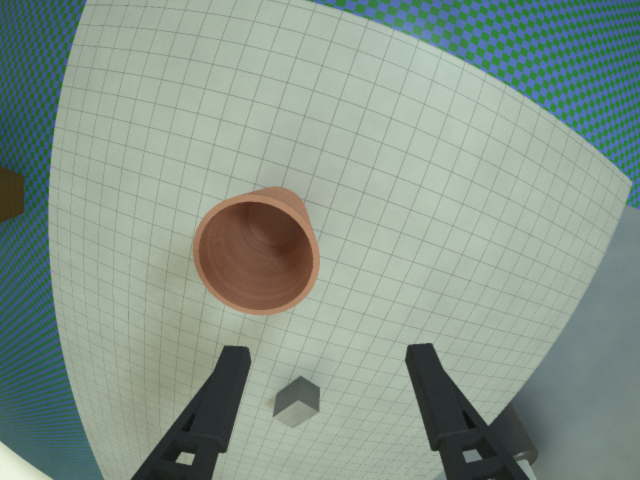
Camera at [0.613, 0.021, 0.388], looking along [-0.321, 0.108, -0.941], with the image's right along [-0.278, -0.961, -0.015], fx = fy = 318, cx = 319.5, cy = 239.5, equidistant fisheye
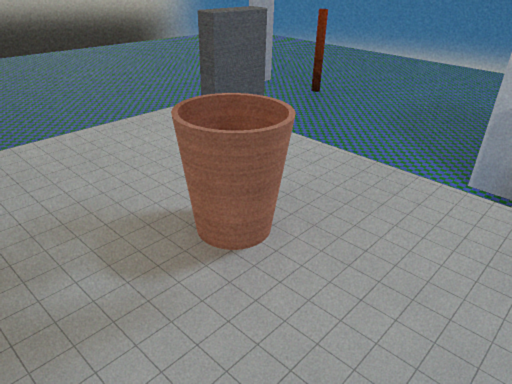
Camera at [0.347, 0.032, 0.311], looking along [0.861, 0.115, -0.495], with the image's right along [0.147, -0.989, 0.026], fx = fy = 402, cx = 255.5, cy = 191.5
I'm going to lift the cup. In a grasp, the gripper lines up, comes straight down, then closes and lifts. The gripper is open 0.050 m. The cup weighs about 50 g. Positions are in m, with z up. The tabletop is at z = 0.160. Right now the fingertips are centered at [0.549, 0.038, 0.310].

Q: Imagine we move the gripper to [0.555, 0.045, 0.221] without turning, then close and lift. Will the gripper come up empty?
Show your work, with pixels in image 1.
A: Open fingertips: [269, 245] and [357, 243]
Their height above the table: 0.061 m
Way in: clear.
The fingers overlap it by 0.018 m from their tips.
Width at the pads: 0.005 m
Once gripped, the pads press on it head-on.
Weight: about 50 g
Center of mass: [267, 234], 0.031 m horizontally from the middle of where it's gripped
The pads can hold that.
Answer: No
